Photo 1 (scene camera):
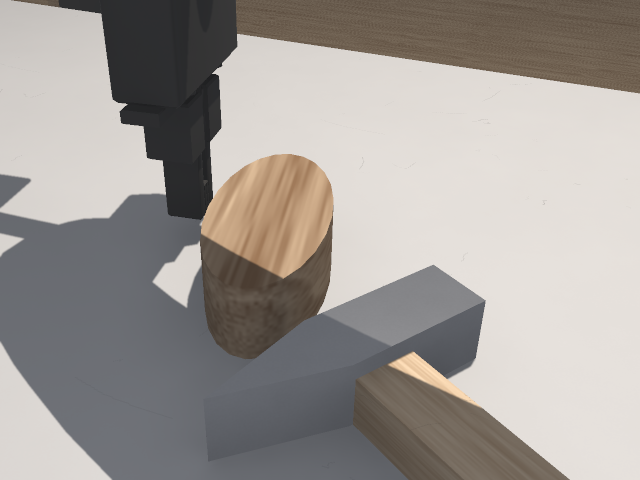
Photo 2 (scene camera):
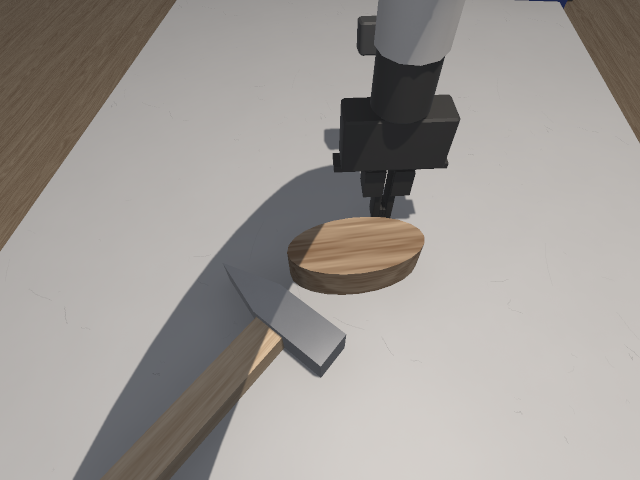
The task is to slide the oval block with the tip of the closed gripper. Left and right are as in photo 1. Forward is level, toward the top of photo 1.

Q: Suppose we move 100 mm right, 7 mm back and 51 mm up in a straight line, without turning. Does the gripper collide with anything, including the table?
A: Yes.
